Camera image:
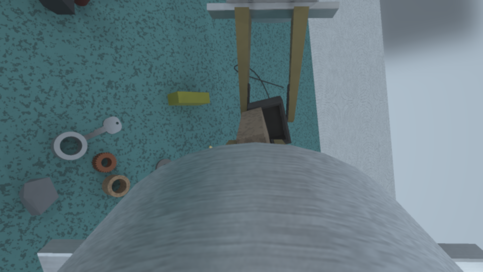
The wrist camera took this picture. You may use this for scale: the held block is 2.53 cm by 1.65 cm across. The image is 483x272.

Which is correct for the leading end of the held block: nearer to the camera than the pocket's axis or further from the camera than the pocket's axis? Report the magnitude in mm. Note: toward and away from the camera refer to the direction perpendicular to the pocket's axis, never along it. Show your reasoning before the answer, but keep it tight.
Tip at (255, 123), pocket at (269, 126)
Gap along the axis ≈ 0.1 mm
Pushed straight in, it lands at (255, 123)
Its miss has a component of 3.9 px nearer to the camera
Scale that way ≈ 1.13 px/mm
Offset = 3.9 / 1.13 = 3.5 mm
Answer: Nearer, 3.5 mm

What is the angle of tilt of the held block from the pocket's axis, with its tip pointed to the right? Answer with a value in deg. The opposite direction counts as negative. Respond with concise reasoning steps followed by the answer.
Tip at (255, 123)
30 mm back along its center line: (255, 134)
If it were straight, that would be at (255, 134)
The difference has a component of 0.0 px to the right
At about 1.36 px/mm, that's 0.0 / 1.36 = 0.0 mm
Its back end leans asin(0.0 / 30) = 0° that way
Answer: 0

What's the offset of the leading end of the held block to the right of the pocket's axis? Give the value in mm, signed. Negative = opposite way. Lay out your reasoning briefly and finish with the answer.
Tip at (255, 123), pocket at (269, 126)
Gap along the axis ≈ 0.1 mm
Pushed straight in, it lands at (255, 123)
Its miss has a component of 14.1 px to the left
Scale that way ≈ 1.18 px/mm
Offset = 14.1 / 1.18 = 11.9 mm
Answer: -11.9

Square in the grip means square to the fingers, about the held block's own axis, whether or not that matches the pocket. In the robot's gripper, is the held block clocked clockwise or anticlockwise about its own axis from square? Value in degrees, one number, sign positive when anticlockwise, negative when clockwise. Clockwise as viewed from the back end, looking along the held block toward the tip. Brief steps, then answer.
Across its tip, its midline runs from (246, 126) to (264, 121)
Square in the fingers, that would run from (245, 124) to (265, 123)
So it's rolled about 15° anticlockwise
Answer: 15
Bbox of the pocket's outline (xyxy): [253, 105, 286, 145]
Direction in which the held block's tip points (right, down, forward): [0.04, -0.32, 0.95]
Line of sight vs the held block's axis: 16°
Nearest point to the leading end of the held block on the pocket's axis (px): (269, 126)
